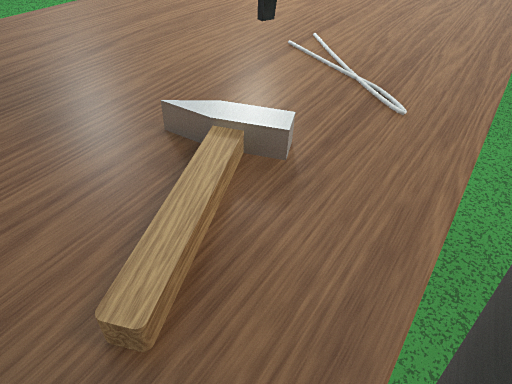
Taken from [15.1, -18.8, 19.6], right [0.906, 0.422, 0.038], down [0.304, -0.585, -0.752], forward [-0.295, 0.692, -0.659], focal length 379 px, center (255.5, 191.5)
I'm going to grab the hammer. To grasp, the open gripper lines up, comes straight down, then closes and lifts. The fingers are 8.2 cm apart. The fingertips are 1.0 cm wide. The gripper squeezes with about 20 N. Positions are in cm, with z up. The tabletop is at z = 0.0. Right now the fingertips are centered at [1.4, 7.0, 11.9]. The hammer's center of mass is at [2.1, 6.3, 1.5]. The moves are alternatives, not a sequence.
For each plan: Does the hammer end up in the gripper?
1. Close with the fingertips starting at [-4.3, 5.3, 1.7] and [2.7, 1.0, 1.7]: No.
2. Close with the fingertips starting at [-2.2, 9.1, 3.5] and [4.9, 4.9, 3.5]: No.
